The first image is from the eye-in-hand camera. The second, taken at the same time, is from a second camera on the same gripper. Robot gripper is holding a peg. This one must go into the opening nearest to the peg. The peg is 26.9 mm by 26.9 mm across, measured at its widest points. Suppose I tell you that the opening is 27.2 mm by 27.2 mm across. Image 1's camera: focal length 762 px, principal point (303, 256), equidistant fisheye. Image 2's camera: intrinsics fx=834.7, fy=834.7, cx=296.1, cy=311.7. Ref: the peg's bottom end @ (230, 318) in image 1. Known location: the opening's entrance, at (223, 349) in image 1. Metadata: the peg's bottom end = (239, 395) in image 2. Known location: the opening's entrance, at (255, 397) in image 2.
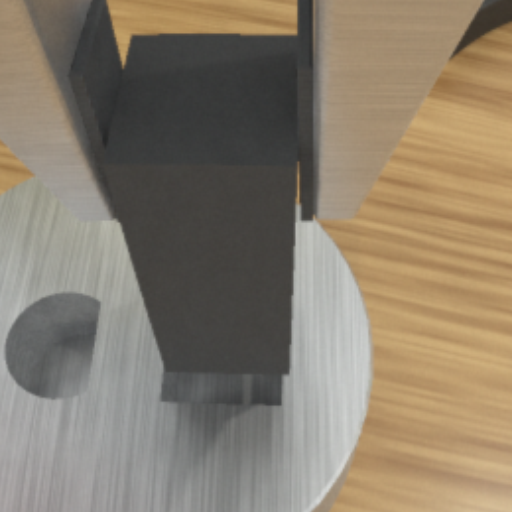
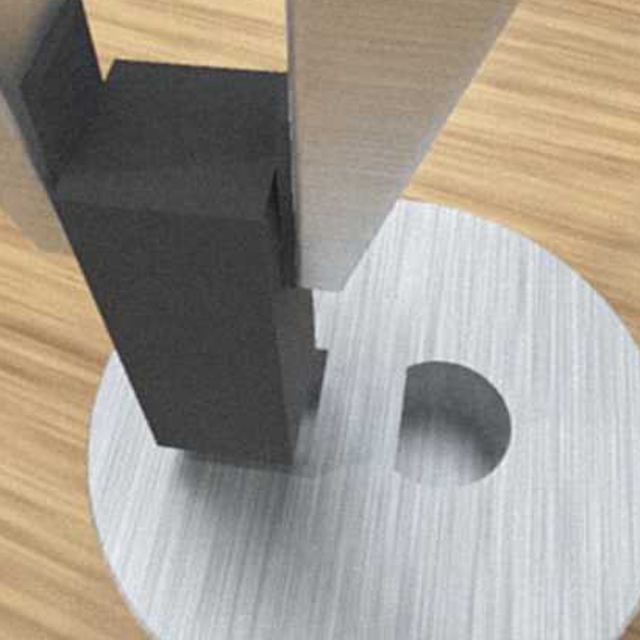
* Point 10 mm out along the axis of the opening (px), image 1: (221, 329)
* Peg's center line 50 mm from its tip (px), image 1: (215, 181)
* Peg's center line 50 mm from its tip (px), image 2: (204, 236)
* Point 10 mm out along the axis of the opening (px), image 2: (250, 374)
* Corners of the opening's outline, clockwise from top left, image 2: (207, 334), (329, 349), (308, 466), (177, 447)
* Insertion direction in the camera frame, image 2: [0.06, 0.54, 0.84]
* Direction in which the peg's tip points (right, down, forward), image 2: [0.05, 0.56, 0.82]
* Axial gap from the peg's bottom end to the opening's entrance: 7.9 mm
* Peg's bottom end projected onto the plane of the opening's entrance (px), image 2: (243, 412)
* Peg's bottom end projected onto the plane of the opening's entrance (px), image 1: (232, 335)
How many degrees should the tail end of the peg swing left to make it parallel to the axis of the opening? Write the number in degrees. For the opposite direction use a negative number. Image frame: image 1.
-0.4
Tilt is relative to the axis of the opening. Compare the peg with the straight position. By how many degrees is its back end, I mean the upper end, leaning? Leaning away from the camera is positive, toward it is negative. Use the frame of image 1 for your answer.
-1.9°
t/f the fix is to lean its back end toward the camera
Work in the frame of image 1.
false
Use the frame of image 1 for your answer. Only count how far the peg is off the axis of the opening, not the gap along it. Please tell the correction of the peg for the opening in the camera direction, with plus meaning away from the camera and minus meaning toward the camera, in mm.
-3.5 mm
